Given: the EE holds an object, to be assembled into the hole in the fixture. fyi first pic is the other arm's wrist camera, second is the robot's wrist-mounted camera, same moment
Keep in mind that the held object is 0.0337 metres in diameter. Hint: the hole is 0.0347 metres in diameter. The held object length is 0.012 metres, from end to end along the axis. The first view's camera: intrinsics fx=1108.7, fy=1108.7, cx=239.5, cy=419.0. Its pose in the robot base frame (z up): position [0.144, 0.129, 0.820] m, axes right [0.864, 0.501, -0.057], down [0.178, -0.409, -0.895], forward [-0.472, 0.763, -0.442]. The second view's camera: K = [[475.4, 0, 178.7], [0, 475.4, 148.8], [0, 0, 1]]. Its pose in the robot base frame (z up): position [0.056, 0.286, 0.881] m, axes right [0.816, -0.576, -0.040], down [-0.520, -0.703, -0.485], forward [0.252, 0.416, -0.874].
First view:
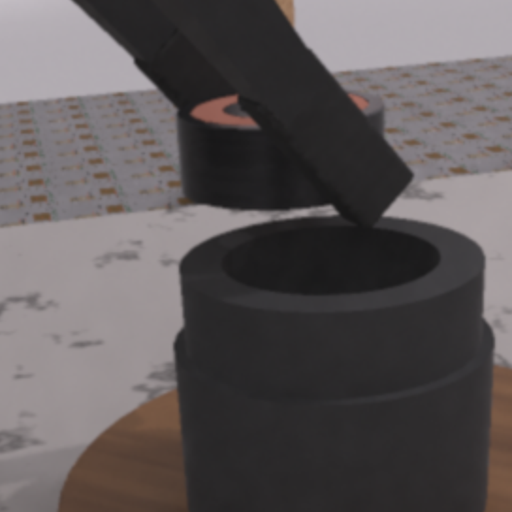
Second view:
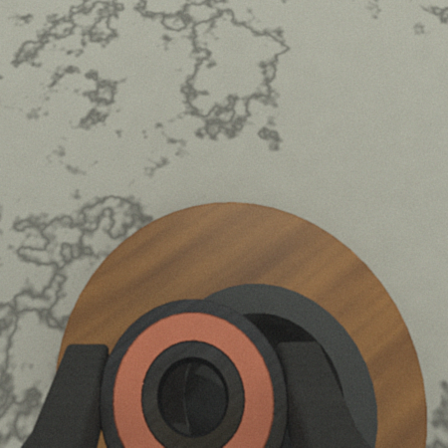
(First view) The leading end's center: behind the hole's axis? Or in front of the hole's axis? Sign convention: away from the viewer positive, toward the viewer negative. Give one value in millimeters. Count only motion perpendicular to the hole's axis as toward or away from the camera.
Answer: 13.0
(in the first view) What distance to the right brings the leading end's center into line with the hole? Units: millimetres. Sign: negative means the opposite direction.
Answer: 7.3
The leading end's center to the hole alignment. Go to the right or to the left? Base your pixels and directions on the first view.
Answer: right
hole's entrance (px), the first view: (330, 257)
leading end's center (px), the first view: (282, 182)
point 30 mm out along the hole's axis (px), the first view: (325, 61)
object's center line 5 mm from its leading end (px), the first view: (281, 152)
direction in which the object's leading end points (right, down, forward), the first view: [0.06, 0.89, 0.44]
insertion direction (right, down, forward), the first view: [0.06, 0.89, 0.44]
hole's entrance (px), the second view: (262, 395)
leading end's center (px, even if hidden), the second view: (193, 397)
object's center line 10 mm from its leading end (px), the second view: (193, 396)
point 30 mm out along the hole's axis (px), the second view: (284, 390)
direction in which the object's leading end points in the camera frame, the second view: [0.04, 0.48, 0.87]
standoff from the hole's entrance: 9.0 mm
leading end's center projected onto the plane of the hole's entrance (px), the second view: (194, 398)
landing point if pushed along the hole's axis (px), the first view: (284, 235)
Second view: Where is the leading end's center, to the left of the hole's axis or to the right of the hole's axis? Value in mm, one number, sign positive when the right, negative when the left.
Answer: -14.9
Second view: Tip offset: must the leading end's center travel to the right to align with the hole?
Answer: yes
